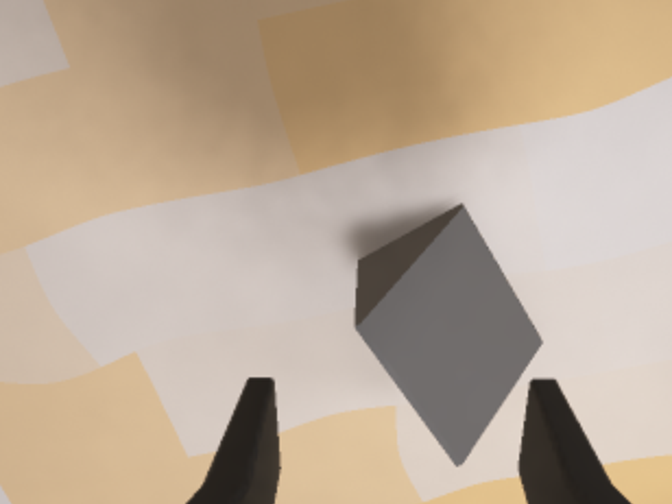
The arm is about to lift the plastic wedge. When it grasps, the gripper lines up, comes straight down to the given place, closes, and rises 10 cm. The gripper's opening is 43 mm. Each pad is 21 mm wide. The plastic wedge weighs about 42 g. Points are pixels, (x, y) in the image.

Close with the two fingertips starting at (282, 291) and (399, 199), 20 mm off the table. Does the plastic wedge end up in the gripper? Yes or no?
No
